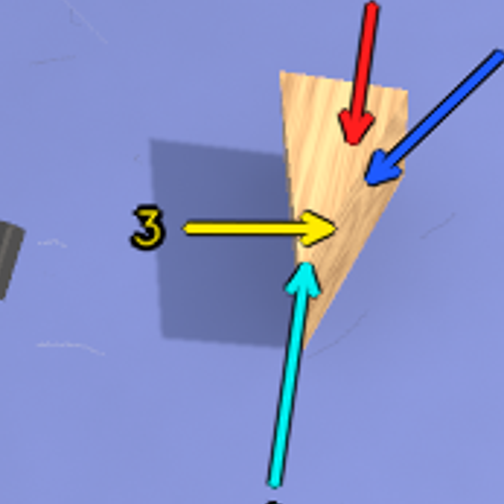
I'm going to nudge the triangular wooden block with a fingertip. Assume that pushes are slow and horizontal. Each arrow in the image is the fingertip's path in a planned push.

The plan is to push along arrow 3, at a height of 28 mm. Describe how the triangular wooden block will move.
It slides, and turns counterclockwise by about 30° (seen from above).
